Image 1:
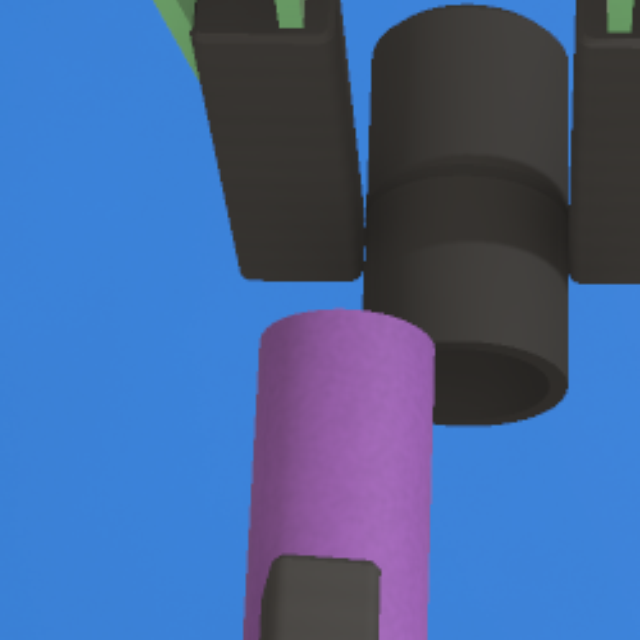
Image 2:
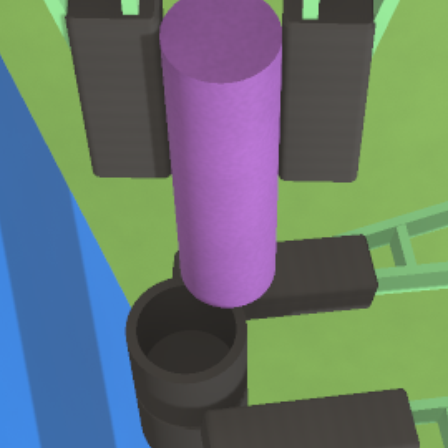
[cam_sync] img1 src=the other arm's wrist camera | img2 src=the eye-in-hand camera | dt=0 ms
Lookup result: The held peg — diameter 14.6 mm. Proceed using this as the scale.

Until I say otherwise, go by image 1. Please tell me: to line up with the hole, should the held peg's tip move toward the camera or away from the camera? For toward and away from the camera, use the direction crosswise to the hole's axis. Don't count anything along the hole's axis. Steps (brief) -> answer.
Image 1: tip at x=347, y=347, hole at x=463, y=385
Image 2: tip at x=227, y=266, hole at x=186, y=328
Let g be the gap along the axis, d the offset away from image 1's camera, and s the offset to the right in image 1
s ≈ -10.0 mm
In image 1 it looks -3.0 mm out along the axis: 0.91 g + 0.41 d + 0.01 s = -3.0
In image 2 it looks 7.2 mm across the axis (right is positive): -1.0 d + 0.01 s = 7.2
Solving: g = 0.1 mm, d = -7.3 mm
Answer: away

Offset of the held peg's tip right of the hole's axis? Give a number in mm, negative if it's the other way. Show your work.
Tip at x=347, y=347, hole at x=463, y=385
Gap along the axis ≈ 0.2 mm
Pushed straight in, it lands at x=347, y=345
Its miss has a component of 117.5 px left
Scale that way ≈ 11.75 px/mm
Offset = 117.5 / 11.75 = 10.0 mm
Answer: -10.0

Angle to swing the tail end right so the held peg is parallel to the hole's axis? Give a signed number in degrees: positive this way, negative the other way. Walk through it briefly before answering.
Tip at x=347, y=347
10 mm back along its center line: x=342, y=458
If it were straight, that would be at x=343, y=458
The difference has a component of 0.1 px left
At about 12.27 px/mm, that's 0.1 / 12.27 = 0.0 mm
Its tail end leans asin(0.0 / 10) = 0° that way
Answer: 0

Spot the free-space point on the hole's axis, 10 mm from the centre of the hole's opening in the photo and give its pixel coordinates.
x=461, y=492

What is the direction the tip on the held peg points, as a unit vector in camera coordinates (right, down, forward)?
[0.00, -0.94, 0.34]

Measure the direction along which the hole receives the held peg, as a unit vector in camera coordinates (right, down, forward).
[0.00, -0.94, 0.34]

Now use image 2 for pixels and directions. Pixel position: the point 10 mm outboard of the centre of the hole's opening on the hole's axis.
x=183, y=296

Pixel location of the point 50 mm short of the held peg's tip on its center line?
x=221, y=55

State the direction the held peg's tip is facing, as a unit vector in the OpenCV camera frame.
[-0.02, 0.47, 0.88]

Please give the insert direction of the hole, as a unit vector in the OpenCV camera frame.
[-0.02, 0.47, 0.88]

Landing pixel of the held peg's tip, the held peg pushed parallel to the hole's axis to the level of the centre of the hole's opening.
x=227, y=266

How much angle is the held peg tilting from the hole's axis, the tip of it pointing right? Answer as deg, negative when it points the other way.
0

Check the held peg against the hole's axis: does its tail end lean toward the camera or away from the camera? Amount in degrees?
0°
